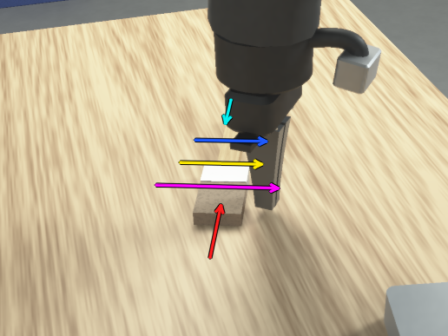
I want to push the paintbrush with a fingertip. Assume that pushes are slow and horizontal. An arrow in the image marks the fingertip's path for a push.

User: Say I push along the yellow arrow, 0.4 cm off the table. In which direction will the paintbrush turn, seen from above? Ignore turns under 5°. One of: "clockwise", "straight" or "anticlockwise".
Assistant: clockwise
